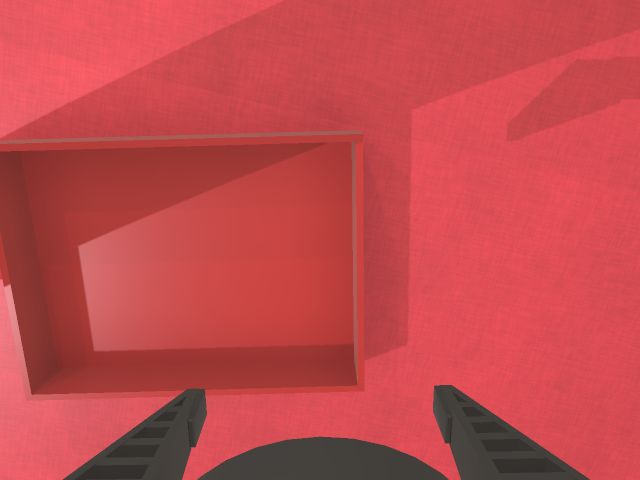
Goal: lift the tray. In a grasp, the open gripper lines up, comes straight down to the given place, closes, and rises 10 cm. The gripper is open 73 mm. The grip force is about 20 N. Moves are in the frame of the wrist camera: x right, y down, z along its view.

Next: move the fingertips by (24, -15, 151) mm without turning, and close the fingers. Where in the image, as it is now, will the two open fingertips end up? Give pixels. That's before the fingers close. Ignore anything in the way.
(298, 301) and (418, 299)

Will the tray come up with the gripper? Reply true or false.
true
